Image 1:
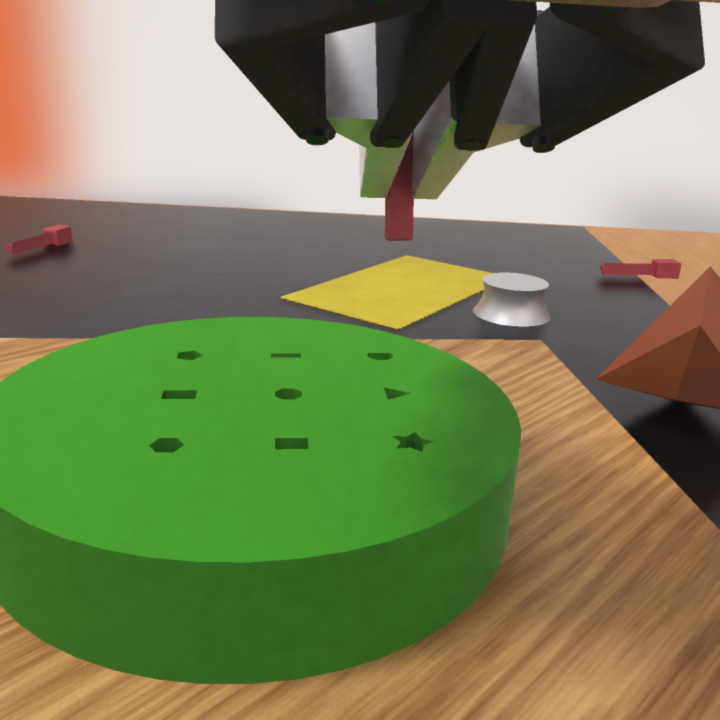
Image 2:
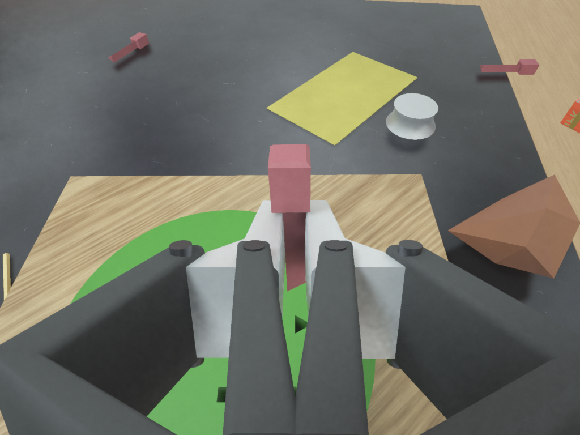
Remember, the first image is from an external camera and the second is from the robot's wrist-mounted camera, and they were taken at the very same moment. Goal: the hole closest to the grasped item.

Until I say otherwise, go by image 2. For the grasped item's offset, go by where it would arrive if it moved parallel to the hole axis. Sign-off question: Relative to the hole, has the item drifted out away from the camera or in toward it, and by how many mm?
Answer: In toward the camera, 3 mm
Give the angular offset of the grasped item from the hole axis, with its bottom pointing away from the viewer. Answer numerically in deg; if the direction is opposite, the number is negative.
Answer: -10
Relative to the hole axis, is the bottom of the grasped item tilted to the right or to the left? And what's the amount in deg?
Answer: 1° right
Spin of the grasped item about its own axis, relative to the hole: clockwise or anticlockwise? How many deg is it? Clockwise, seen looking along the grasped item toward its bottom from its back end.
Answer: 0°
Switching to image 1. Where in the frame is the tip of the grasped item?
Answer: [395, 240]
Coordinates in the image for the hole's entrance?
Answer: [394, 393]
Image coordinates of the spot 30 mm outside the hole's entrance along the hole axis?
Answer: [401, 290]
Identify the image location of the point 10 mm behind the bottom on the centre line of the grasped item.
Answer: [396, 200]
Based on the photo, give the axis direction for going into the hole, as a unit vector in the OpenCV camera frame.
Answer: [-0.04, 0.93, 0.37]
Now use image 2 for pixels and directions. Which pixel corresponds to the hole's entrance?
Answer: [300, 324]
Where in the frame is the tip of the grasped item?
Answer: [293, 282]
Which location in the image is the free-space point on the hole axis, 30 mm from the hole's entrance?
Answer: [301, 293]
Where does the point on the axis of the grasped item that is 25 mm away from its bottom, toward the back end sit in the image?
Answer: [292, 231]
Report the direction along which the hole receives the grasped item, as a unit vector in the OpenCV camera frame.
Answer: [0.02, 0.63, 0.78]
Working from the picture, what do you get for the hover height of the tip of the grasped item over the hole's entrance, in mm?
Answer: 44
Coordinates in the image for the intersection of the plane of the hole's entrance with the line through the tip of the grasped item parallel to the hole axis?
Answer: [294, 330]
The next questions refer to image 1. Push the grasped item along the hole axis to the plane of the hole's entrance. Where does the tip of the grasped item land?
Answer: [385, 397]
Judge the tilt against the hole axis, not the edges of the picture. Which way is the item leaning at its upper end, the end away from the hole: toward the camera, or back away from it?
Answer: Back away from it
